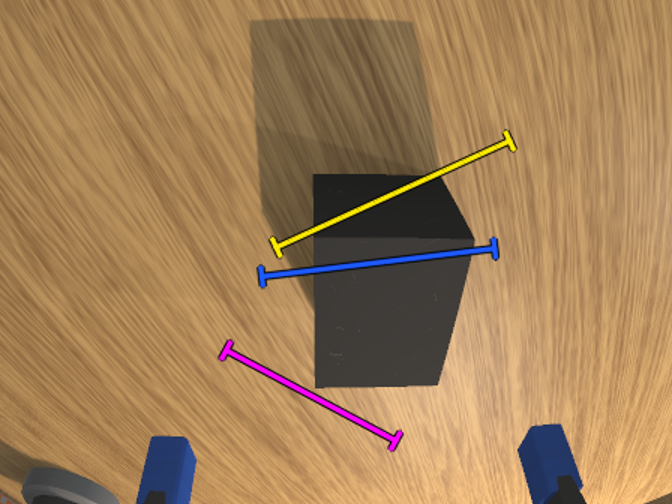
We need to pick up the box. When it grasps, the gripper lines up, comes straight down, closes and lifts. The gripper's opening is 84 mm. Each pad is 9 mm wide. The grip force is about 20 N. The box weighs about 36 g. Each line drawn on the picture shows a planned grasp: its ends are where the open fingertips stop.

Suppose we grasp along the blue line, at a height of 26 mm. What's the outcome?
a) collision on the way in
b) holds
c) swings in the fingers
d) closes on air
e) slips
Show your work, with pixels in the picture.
Open fingertips: (261, 276) and (494, 248)
Way in: clear.
The fingers overlap it by 19 mm from their tips.
Width at the pads: 49 mm
Once gripped, the pads press on it about 10° from head-on.
Weight: about 36 g
Center of mass: (378, 282), 12 mm horizontally from the middle of where it's gripped
The pads can hold that.
Answer: b
